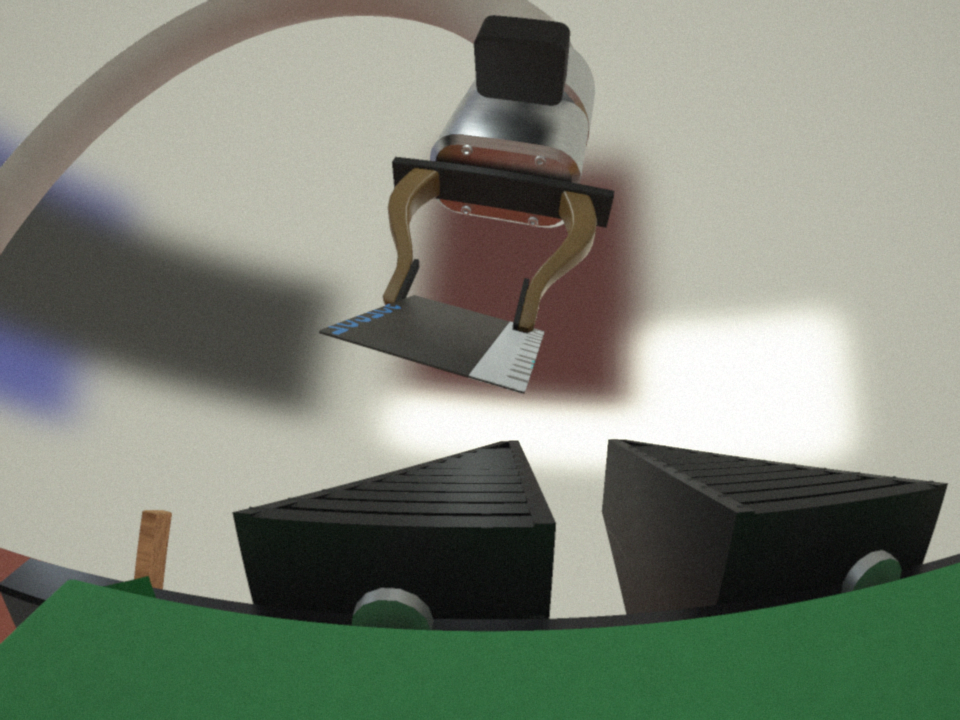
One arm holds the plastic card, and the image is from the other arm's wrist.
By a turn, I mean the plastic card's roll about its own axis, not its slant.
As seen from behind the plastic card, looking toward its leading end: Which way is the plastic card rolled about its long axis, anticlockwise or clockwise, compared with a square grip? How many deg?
5° anticlockwise
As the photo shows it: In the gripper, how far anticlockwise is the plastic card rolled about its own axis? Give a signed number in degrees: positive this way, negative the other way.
-5
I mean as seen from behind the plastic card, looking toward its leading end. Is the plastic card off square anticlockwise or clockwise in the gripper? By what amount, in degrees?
5° anticlockwise
